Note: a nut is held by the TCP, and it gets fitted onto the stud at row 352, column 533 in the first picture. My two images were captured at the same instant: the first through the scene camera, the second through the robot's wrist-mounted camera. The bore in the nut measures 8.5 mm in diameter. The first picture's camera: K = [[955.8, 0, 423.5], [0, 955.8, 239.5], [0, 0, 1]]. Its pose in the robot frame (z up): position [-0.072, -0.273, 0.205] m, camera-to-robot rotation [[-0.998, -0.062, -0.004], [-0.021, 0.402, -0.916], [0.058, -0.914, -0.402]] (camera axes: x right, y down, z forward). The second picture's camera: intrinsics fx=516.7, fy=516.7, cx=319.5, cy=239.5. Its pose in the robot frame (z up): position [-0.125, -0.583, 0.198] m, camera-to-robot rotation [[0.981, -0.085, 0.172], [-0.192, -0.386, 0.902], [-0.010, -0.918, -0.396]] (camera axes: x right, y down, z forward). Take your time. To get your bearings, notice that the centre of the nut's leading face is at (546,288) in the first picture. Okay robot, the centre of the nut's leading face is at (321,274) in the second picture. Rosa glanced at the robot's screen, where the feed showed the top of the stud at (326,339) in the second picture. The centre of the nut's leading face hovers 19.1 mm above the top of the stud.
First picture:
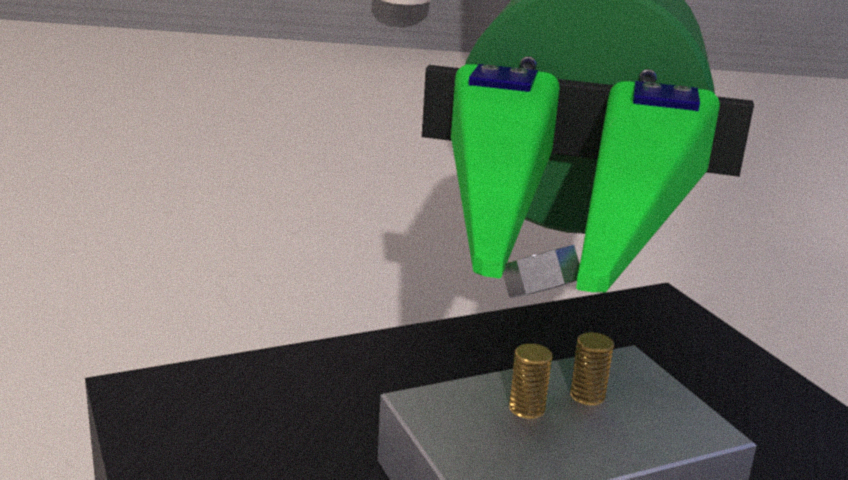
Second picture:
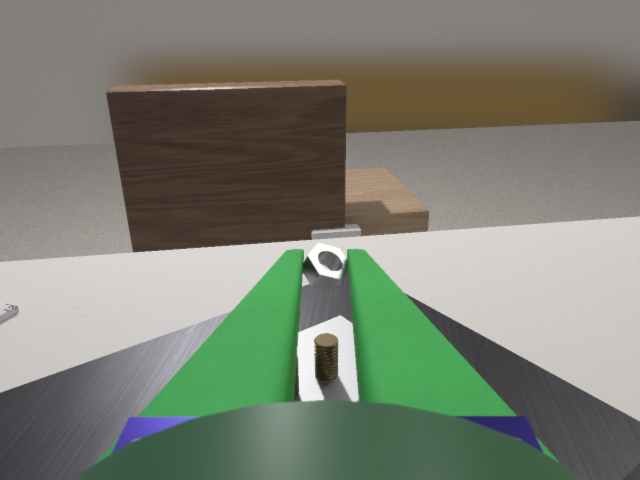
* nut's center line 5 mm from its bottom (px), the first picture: (539,263)
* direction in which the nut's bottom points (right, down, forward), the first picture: [0.27, 0.96, -0.03]
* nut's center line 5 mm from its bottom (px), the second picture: (327,264)
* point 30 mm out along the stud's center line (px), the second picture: (325,254)
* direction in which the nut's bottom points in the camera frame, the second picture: [-0.39, 0.65, 0.65]
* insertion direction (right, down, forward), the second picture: [0.01, 0.92, 0.40]
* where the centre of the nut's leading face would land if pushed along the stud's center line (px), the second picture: (321,325)
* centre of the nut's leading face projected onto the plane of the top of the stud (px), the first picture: (535,373)
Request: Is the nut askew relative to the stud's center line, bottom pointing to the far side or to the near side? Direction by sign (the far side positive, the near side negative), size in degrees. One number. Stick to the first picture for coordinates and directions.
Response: -22.8
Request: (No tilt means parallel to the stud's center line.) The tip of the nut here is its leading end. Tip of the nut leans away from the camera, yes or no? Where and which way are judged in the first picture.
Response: No
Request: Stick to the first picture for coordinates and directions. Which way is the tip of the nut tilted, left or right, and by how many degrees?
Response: Right, 22.4 degrees
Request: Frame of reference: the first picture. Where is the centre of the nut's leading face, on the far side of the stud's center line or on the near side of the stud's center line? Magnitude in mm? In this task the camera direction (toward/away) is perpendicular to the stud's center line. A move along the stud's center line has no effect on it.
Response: near side, 8.2 mm
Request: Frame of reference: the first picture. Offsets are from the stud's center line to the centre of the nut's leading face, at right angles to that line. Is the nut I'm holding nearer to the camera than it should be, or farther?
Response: It's nearer than it should be.
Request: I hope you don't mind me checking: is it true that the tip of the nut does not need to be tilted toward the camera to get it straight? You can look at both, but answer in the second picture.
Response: No
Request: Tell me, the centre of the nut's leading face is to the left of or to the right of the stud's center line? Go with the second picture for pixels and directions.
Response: left
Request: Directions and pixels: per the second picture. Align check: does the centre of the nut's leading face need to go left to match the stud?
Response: no
